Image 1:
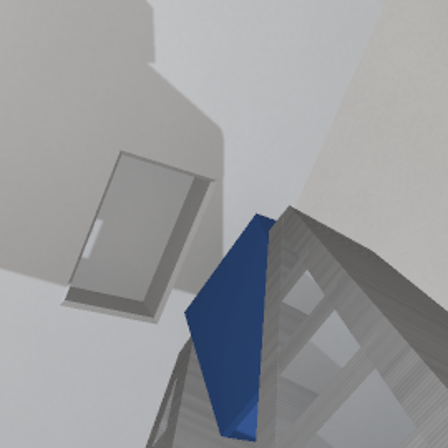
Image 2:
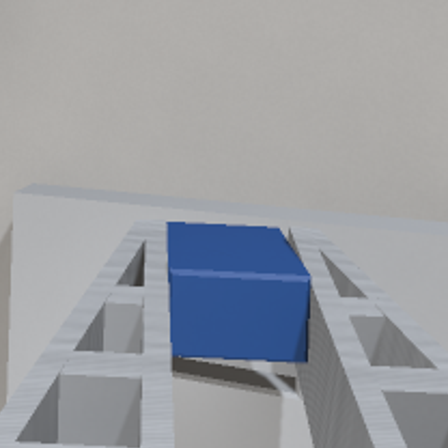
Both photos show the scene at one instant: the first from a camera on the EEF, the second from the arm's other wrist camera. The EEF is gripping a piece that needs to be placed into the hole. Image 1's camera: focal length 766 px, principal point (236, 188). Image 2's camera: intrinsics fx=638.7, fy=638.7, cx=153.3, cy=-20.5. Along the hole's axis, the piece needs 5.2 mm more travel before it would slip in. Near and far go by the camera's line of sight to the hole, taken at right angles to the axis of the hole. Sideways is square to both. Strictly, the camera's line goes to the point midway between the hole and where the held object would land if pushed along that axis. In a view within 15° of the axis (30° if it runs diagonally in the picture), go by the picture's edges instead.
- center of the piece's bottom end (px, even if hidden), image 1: (250, 271)
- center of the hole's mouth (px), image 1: (140, 241)
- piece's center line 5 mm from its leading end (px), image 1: (260, 294)
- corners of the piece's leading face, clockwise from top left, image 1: (256, 214), (313, 234), (245, 322), (188, 307)
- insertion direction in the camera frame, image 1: [-0.41, -0.33, 0.85]
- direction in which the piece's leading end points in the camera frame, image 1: [-0.26, -0.59, 0.76]
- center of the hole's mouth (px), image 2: (231, 341)
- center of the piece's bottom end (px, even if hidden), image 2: (219, 257)
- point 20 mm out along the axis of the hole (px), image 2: (208, 401)
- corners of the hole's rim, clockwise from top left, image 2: (171, 291), (296, 309), (296, 395), (170, 373)
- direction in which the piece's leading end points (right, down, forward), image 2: [-0.01, 0.08, 1.00]
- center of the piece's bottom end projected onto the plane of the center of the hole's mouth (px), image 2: (224, 248)
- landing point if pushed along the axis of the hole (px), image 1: (236, 257)
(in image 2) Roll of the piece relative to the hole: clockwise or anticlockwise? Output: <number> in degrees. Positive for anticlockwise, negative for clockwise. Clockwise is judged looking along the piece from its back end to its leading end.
-2
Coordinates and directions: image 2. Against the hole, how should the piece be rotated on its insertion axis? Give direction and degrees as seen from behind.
Anticlockwise 2°
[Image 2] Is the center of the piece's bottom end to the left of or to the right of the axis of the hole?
left
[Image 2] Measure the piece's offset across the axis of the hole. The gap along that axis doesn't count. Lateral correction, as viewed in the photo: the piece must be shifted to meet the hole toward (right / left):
Right
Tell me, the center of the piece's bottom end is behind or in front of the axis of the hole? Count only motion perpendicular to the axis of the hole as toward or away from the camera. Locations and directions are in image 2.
in front
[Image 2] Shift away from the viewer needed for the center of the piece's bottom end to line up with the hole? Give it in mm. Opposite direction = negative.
14.3
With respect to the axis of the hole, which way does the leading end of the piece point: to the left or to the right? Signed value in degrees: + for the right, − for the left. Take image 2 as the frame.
-16
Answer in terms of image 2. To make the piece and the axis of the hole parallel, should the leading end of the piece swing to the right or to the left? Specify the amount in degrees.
right, 16°
